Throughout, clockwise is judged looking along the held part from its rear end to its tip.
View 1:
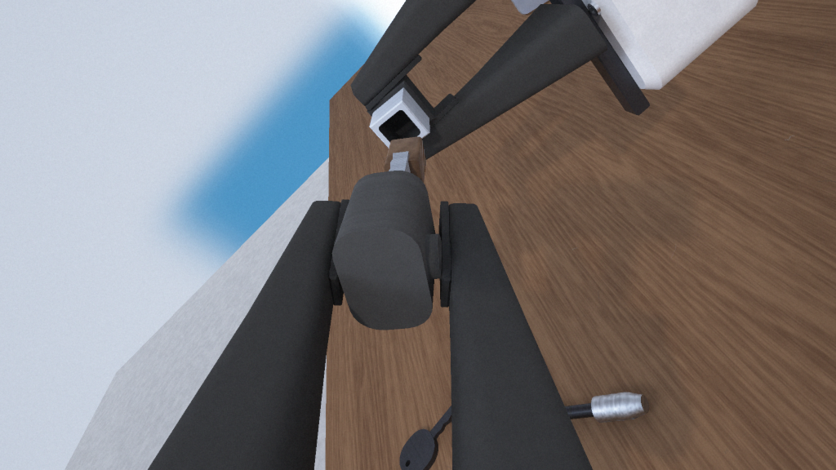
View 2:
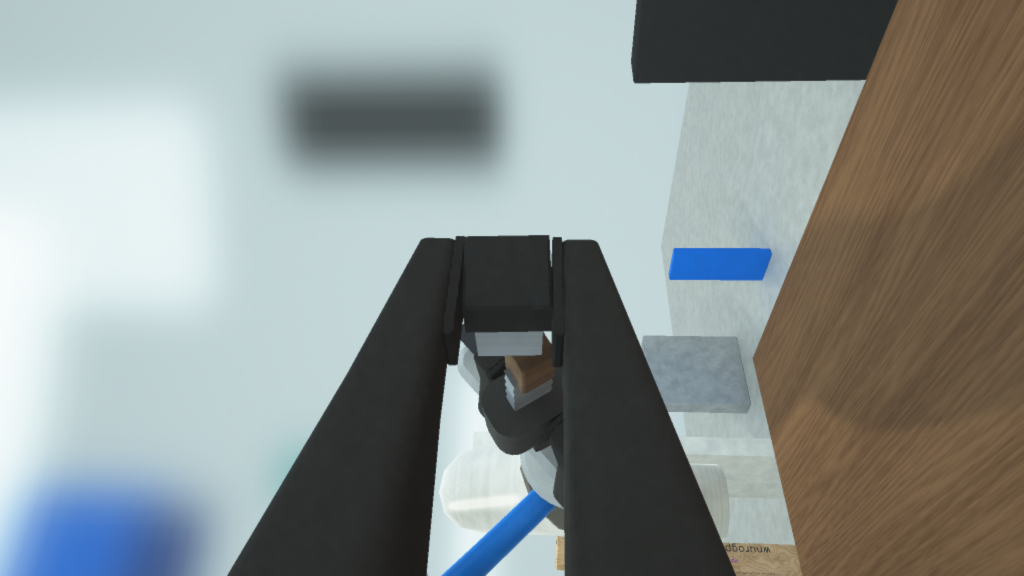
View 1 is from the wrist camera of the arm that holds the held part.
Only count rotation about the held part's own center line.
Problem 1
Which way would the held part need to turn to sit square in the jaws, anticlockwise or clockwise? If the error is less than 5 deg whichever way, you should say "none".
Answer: clockwise
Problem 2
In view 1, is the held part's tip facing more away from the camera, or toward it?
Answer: away
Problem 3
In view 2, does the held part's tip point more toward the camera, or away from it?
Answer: toward
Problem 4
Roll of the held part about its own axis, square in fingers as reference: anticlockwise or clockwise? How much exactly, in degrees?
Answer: 11 deg anticlockwise
